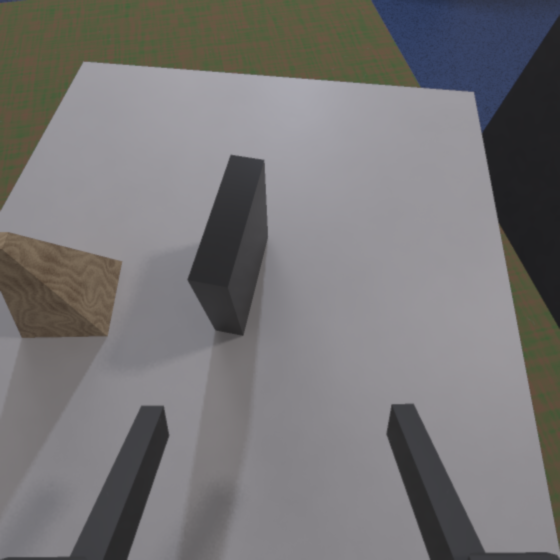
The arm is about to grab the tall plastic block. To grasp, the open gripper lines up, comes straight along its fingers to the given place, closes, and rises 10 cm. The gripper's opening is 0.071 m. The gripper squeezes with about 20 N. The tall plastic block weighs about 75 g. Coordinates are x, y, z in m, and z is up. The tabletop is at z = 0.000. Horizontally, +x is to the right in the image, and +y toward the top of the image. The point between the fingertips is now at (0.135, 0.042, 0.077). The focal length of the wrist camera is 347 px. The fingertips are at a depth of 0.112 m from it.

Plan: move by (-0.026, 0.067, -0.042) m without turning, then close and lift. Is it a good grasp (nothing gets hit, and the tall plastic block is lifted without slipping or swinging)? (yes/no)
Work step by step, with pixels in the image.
Open fingertips: (158, 282) and (296, 282)
Their height above the table: 0.035 m
Way in: clear.
The fingers overlap it by 0.029 m from their tips.
Width at the pads: 0.020 m
Once gripped, the pads press on it head-on.
Weight: about 75 g
Center of mass: (237, 253)
The pads can hold that.
Answer: yes

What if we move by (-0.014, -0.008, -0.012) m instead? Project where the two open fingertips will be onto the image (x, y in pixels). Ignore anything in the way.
(134, 445) and (341, 444)

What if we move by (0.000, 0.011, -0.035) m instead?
(194, 396) and (361, 395)
